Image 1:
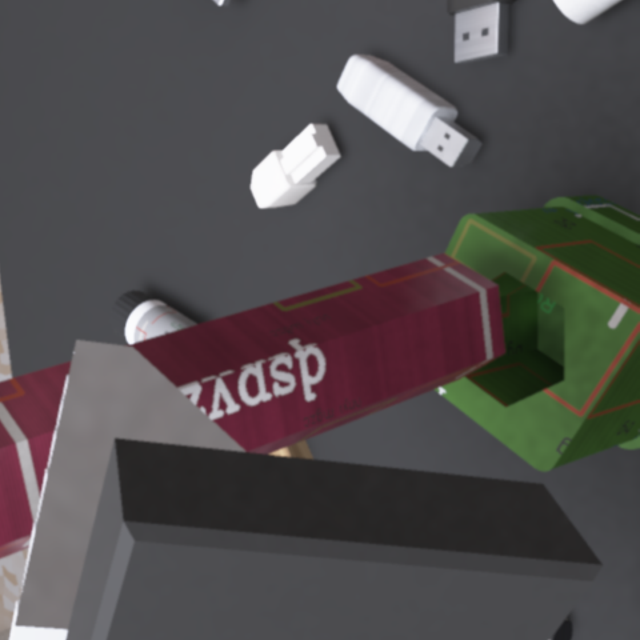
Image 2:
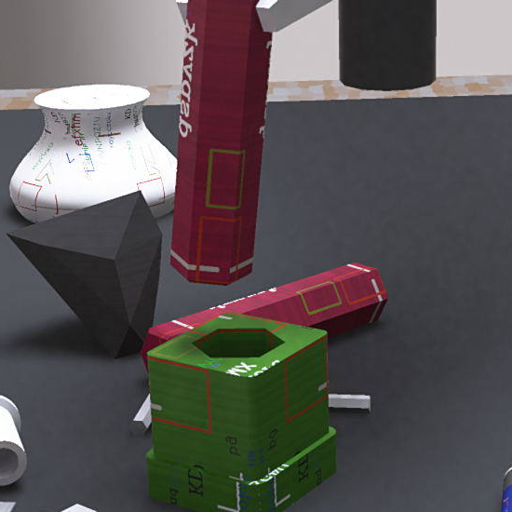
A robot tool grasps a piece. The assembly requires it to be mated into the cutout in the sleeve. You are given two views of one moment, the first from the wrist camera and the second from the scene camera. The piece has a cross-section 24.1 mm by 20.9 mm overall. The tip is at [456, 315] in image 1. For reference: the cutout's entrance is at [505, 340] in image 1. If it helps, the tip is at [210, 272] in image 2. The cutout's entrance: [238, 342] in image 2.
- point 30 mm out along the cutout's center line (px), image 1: [407, 361]
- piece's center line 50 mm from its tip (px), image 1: [241, 388]
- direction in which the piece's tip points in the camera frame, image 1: [0.87, -0.26, 0.43]
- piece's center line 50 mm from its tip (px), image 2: [223, 108]
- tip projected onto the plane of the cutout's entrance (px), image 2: [213, 338]
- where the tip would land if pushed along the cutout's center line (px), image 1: [522, 303]
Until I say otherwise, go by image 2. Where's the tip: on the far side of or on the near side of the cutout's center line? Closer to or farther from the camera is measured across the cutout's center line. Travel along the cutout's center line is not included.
far side
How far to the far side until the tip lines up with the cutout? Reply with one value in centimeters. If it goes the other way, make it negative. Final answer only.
-0.5
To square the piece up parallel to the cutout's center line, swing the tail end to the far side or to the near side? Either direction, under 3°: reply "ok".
far side
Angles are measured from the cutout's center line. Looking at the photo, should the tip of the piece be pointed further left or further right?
It should be pointed further right.
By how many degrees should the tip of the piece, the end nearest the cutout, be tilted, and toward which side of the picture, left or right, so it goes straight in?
7° to the right
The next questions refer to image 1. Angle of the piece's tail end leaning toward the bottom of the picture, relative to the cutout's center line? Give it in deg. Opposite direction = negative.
6
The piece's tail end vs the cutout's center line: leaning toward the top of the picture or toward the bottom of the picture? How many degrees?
down, 6°
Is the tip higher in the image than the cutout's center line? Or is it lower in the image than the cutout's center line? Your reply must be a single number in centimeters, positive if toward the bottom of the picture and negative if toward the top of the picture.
-0.7
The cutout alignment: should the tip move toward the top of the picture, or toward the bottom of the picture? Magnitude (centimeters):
down, 0.7 cm
